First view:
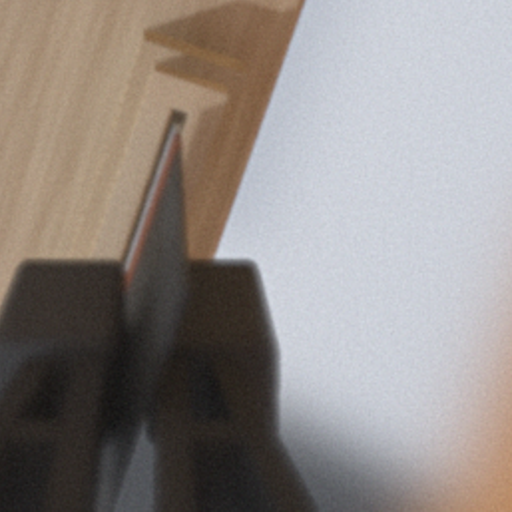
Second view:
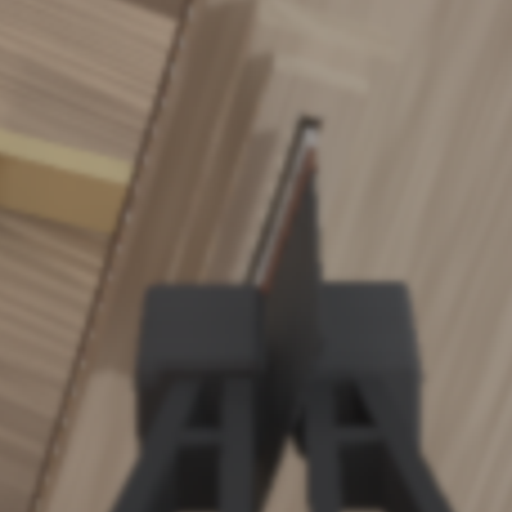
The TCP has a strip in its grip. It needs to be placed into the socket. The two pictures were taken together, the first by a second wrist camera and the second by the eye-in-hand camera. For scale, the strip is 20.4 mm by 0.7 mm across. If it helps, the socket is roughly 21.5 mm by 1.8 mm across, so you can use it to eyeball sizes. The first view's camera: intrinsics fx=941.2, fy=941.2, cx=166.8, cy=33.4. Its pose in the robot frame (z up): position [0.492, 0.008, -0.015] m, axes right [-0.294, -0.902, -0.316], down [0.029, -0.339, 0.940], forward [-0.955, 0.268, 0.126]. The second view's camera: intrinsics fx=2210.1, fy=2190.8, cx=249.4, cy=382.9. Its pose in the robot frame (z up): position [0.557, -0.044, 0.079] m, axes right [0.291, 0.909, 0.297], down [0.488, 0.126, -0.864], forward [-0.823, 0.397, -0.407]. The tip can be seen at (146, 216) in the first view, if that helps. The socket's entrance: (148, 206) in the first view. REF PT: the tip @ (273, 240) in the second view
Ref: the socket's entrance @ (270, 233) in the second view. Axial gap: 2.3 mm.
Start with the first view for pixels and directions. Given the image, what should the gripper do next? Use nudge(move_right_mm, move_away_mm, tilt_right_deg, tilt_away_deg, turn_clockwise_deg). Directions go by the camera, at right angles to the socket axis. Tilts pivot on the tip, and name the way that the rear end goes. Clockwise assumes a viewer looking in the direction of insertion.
nudge(0.2, -0.3, 0, 0, 0)

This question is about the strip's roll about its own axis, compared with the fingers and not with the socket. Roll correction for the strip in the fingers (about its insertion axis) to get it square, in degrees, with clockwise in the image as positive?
-18°

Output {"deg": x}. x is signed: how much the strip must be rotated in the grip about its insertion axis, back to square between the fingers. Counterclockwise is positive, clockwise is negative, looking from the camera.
{"deg": 18}
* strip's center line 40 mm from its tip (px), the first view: (132, 428)
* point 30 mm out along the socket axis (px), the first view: (141, 334)
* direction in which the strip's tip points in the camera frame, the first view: [0.00, -0.13, 0.99]
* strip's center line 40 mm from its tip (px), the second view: (275, 459)
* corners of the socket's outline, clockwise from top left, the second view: (299, 114), (320, 121), (242, 347), (222, 341)
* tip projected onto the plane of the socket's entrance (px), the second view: (273, 230)
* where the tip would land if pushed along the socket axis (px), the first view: (146, 208)
